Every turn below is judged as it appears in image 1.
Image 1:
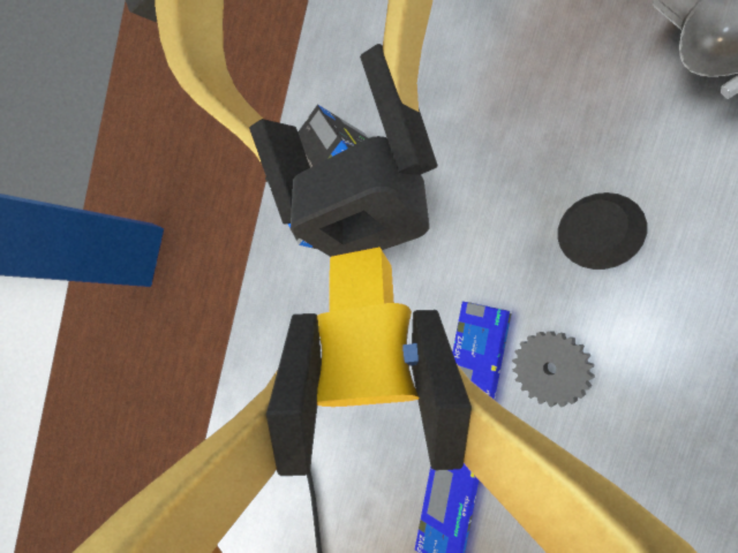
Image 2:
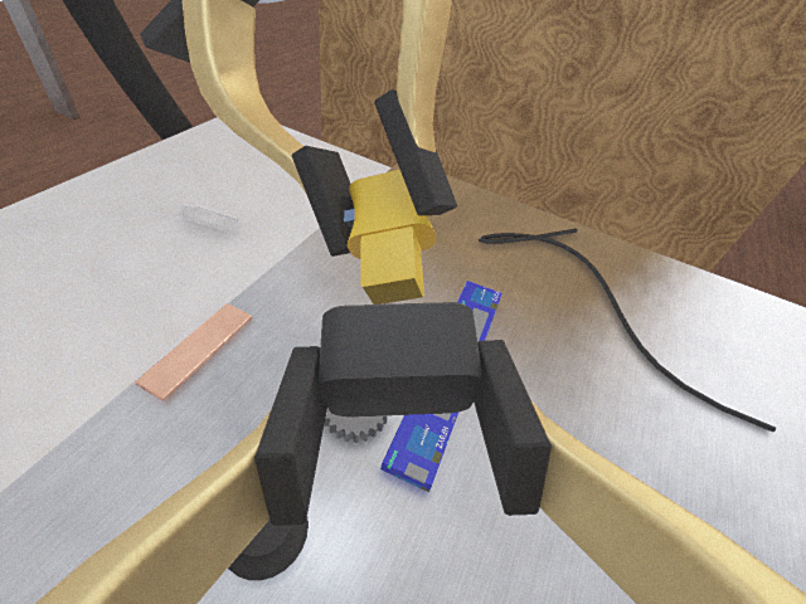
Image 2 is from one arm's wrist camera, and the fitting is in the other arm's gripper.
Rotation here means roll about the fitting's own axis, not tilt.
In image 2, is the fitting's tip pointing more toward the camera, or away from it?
toward
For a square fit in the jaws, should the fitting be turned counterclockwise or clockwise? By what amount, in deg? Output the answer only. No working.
19 degrees clockwise
